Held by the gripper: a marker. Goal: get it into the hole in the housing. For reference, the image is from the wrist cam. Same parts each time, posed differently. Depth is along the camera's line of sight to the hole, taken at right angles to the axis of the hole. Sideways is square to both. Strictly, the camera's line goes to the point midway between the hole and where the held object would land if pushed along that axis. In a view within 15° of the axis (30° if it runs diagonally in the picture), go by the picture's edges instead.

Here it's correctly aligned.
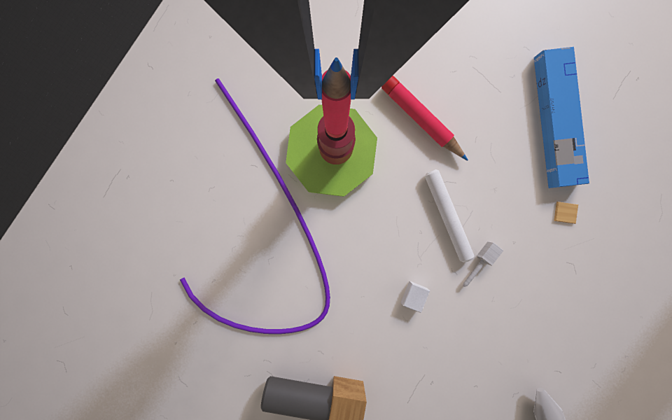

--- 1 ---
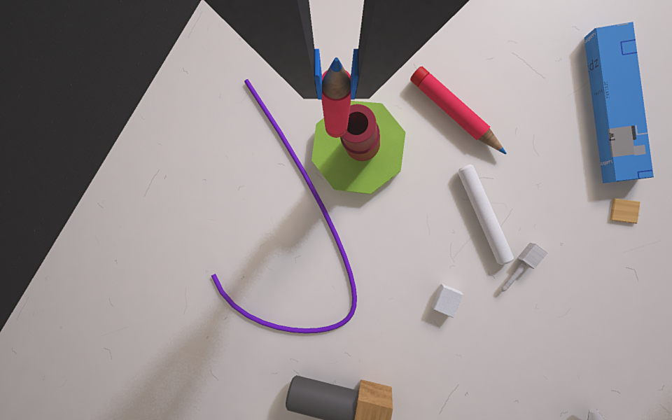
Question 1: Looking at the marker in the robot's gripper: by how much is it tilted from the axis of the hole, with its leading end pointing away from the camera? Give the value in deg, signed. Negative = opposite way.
3.3
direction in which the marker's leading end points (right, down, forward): [0.00, 0.00, 1.00]

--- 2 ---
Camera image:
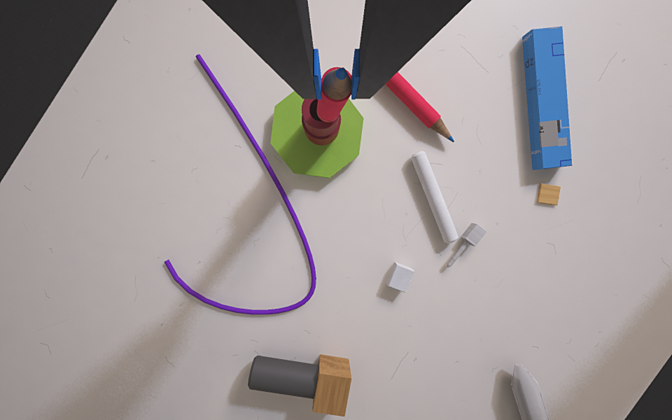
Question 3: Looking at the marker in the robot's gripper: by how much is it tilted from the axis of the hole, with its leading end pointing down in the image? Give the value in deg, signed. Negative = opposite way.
-4.7
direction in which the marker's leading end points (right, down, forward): [-0.08, -0.14, 0.99]

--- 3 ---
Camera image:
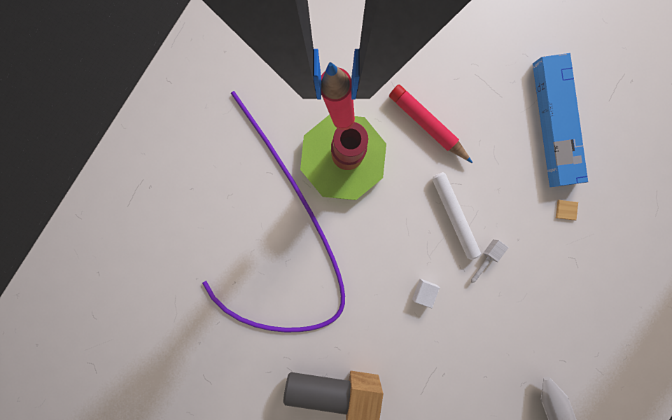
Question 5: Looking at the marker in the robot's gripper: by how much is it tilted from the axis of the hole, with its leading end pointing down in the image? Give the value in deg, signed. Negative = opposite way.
-3.8
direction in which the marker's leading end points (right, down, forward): [0.07, -0.07, 1.00]

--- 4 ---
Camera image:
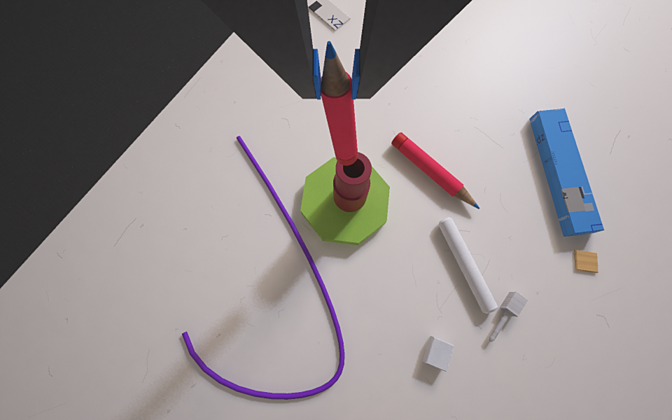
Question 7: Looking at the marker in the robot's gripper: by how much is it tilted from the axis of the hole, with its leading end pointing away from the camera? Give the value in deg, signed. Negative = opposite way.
0.7
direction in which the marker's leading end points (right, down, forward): [0.10, 0.26, 0.96]

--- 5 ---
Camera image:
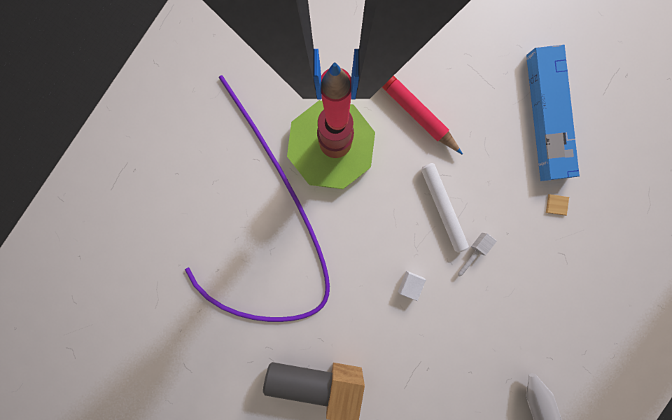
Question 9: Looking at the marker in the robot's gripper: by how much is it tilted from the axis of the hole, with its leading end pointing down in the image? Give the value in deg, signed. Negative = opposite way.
-4.1
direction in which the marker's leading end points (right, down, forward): [0.01, -0.07, 1.00]

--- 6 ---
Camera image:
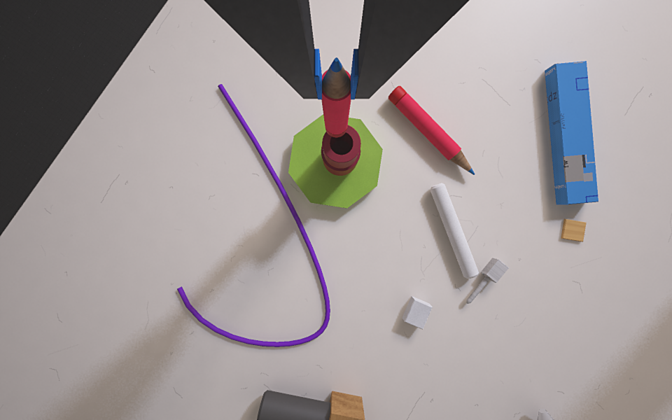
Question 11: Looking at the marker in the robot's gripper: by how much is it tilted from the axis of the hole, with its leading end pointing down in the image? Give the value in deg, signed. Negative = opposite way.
0.0
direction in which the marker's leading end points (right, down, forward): [0.00, 0.00, 1.00]

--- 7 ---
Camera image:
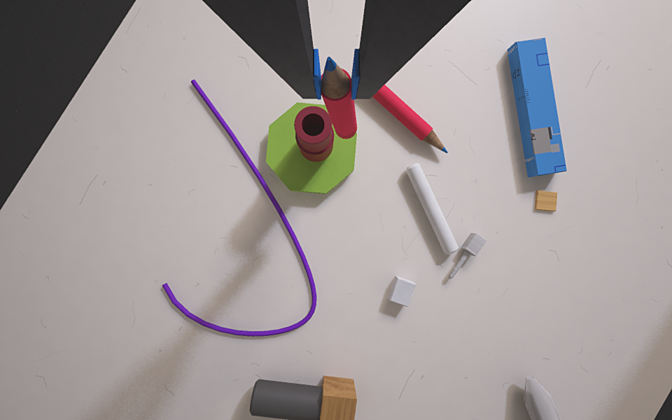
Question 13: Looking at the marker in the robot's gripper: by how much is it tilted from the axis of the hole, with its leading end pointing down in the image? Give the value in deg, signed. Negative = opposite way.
0.0
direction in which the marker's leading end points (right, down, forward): [0.09, 0.01, 1.00]
